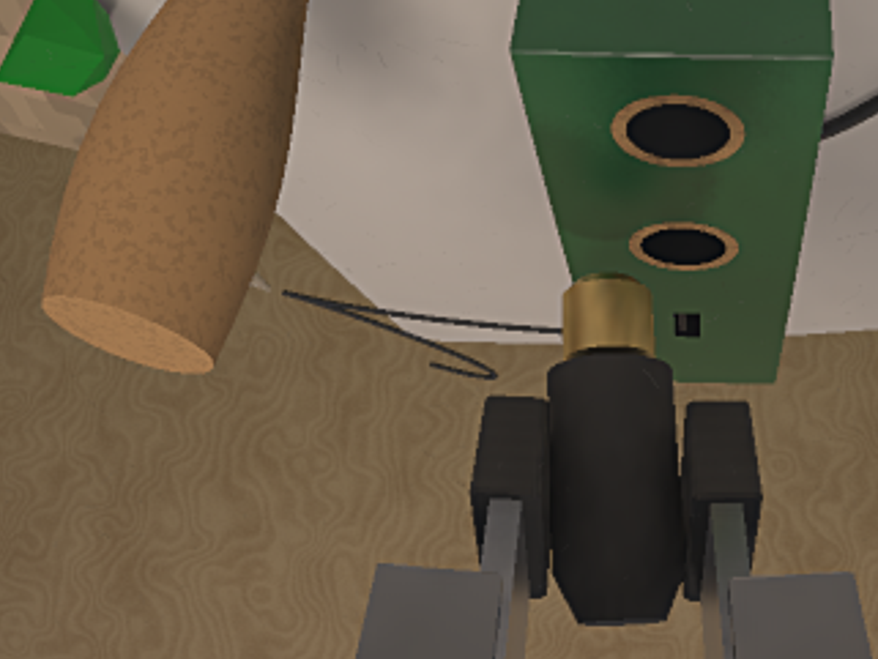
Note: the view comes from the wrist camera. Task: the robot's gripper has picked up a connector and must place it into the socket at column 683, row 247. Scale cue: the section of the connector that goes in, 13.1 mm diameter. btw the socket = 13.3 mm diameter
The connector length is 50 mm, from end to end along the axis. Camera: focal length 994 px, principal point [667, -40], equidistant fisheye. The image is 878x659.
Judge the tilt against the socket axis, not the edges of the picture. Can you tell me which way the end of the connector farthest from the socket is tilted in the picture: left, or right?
Right

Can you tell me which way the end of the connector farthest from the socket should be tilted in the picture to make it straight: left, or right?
Left

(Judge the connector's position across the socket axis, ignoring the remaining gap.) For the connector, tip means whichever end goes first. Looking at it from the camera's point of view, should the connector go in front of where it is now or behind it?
behind

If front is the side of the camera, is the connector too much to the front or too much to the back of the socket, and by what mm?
Too much to the front, 3.1 mm.

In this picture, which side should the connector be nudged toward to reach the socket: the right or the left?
It should be nudged toward the right.

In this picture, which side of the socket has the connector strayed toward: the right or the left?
It has strayed toward the left.

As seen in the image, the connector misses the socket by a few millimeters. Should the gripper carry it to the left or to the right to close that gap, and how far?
To the right, 11.1 mm
